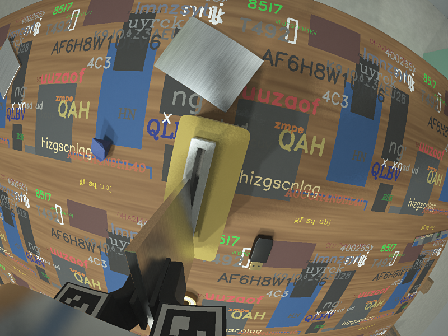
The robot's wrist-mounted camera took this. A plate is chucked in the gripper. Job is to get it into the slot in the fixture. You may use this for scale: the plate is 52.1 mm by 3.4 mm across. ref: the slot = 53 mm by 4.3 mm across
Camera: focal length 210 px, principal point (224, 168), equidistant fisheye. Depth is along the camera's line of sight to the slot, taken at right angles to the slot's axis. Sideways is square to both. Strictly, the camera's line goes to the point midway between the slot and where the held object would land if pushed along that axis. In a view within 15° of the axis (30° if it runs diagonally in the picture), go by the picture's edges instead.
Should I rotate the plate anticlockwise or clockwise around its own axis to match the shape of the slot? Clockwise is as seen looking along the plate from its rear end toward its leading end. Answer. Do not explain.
clockwise
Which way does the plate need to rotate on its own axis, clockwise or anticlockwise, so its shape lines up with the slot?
clockwise
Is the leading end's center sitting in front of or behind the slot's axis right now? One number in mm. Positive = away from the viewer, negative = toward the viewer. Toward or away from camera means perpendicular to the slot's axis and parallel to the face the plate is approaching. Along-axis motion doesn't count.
+16.1
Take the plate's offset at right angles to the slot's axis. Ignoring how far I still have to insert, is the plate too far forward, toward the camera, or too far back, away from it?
It's too far back.
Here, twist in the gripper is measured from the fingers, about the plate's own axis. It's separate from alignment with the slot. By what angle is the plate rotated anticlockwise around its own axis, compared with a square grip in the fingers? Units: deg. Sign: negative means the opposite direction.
0
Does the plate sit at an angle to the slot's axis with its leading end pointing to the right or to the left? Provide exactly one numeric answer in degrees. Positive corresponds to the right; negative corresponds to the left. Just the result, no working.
+3
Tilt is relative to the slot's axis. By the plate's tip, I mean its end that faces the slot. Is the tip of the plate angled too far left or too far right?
Too far right
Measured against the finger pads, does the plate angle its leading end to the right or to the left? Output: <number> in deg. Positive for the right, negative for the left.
+3
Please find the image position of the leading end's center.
(189, 220)
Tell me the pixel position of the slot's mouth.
(191, 193)
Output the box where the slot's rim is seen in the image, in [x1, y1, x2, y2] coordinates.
[179, 147, 205, 232]
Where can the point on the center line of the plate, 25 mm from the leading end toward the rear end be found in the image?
(179, 242)
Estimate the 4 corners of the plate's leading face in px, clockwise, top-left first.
(183, 178), (189, 178), (194, 255), (189, 255)
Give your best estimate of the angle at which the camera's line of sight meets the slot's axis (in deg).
22
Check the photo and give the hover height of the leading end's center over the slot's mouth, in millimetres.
2.1
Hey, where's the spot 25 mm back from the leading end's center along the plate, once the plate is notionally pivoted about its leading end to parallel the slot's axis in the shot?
(181, 243)
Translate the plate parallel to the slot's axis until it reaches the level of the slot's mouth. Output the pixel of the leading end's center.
(189, 218)
